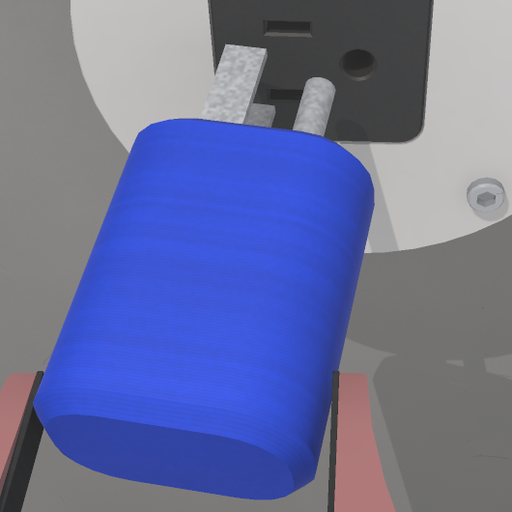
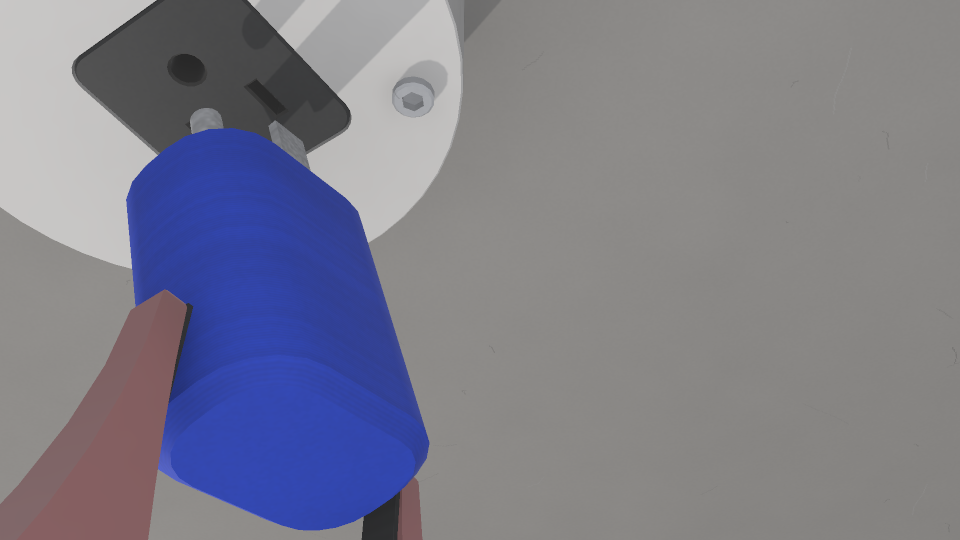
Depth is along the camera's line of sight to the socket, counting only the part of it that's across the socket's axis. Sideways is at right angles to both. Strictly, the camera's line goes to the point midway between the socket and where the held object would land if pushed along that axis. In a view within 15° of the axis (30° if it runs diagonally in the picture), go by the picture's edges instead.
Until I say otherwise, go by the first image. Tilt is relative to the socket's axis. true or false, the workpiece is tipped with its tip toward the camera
true

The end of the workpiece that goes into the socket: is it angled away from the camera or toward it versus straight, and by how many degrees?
Toward the camera, 13°

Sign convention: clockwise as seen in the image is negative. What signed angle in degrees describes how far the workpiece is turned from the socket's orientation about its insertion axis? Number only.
2

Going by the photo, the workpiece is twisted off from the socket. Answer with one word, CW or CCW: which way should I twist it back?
CW

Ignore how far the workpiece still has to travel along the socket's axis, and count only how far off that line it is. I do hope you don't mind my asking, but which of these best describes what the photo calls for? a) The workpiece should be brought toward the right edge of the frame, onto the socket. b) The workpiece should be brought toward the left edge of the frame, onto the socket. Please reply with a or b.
a

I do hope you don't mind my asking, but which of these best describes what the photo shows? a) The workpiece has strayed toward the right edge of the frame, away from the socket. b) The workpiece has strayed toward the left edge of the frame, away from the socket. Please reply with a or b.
b

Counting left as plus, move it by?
-5.6 mm

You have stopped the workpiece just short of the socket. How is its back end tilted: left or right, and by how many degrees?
Left, 8°
